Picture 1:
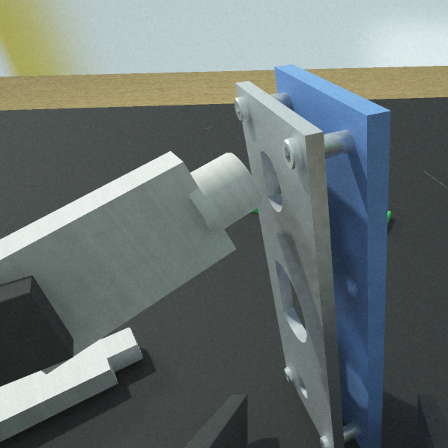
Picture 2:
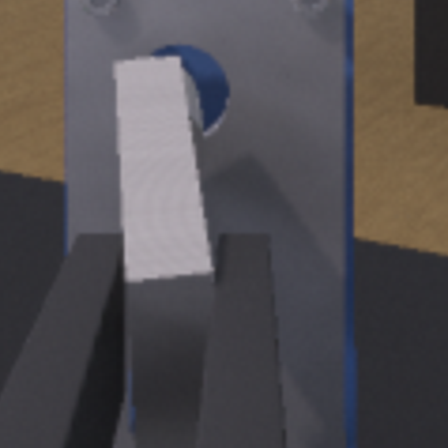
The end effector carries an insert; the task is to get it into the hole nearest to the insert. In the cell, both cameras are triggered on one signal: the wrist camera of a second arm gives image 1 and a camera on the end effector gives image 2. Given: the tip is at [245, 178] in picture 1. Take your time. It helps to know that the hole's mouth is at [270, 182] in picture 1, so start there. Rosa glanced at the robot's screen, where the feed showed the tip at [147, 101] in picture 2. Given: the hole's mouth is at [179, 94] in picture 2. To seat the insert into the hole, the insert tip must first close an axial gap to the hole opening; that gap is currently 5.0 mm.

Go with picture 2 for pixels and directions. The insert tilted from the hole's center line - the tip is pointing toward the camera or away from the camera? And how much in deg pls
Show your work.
Tip at [147, 101]
50 mm back along its center line: [167, 315]
If it were straight, that would be at [105, 220]
The difference has a component of 79.6 px away from the camera
At about 8.37 px/mm, that's 79.6 / 8.37 = 9.5 mm
Its tail end leans asin(9.5 / 50) = 11° that way, so its tip points toward the camera
=> toward, 11°
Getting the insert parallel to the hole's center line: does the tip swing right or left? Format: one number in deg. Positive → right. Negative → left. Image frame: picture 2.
12
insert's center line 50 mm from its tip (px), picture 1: [51, 293]
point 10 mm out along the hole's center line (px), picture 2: [174, 112]
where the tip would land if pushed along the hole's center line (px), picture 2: [150, 92]
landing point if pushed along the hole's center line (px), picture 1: [263, 174]
